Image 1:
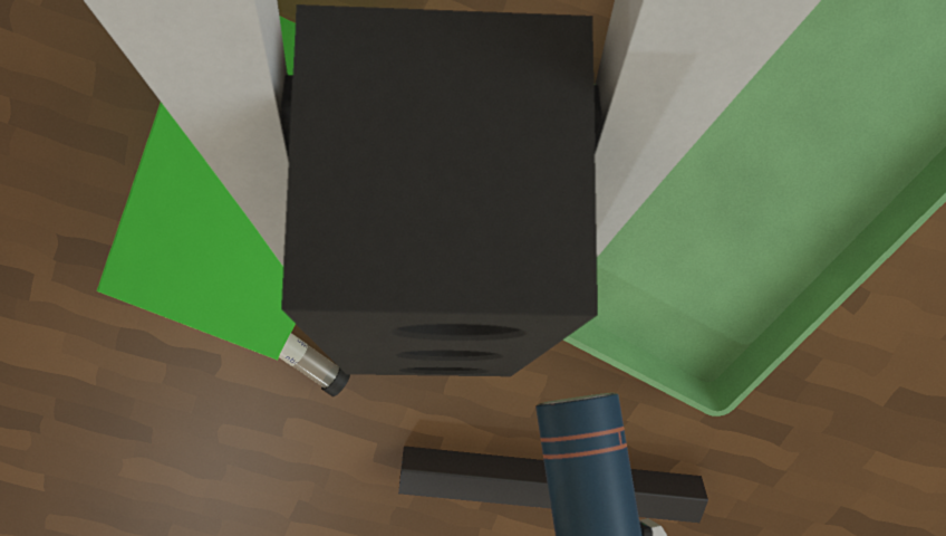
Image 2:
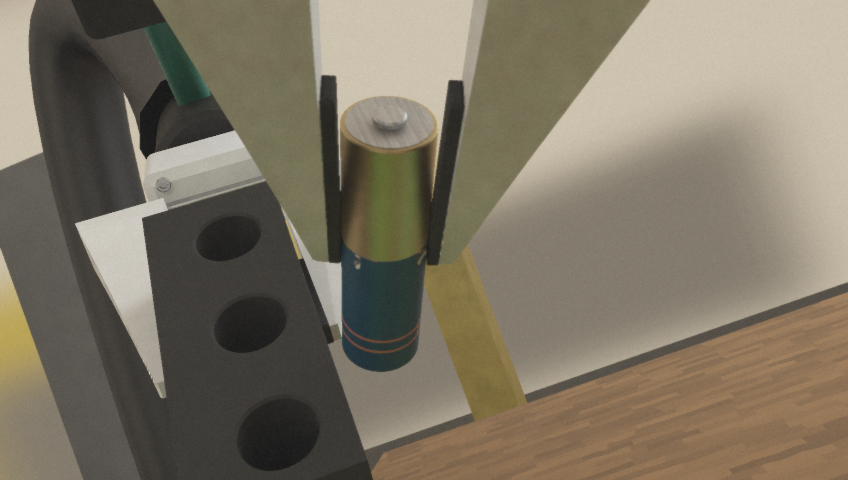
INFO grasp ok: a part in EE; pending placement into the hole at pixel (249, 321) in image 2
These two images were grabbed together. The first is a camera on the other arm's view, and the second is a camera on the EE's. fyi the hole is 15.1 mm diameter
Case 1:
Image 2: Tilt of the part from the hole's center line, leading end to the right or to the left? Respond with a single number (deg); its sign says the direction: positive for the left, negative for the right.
9
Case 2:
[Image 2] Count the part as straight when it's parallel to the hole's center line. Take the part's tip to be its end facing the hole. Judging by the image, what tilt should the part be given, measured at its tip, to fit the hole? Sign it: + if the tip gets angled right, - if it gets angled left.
9°
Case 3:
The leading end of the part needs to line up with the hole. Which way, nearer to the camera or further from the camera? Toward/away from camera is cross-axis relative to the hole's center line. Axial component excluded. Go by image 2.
Further
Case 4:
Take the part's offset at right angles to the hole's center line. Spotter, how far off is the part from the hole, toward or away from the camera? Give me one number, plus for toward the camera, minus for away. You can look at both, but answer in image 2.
+20 mm
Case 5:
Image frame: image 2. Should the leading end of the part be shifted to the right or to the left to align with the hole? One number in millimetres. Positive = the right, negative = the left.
-23
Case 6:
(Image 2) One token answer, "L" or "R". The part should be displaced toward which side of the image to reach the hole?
L
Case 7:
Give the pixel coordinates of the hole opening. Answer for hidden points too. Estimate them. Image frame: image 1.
(449, 355)
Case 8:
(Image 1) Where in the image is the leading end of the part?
(576, 398)
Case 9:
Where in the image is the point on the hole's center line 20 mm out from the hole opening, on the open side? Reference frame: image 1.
(447, 494)
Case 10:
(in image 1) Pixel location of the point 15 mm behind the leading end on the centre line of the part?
(590, 486)
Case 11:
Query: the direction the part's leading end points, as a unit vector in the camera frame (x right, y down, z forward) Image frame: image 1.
[-0.14, -0.98, 0.13]
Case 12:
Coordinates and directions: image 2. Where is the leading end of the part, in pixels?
(380, 342)
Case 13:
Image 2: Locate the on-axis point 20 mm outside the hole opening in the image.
(223, 252)
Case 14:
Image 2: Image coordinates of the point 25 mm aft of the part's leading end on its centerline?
(384, 246)
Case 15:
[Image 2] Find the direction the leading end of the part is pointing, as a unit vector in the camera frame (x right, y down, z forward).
[-0.06, 0.73, 0.68]
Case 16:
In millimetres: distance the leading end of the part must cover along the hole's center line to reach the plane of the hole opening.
5 mm
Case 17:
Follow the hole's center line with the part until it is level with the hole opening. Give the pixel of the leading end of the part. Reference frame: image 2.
(383, 358)
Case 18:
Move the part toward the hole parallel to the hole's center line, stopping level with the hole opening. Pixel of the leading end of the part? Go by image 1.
(576, 369)
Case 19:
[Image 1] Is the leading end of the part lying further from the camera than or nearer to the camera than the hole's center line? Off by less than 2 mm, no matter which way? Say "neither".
Further
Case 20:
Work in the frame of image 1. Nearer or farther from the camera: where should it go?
nearer
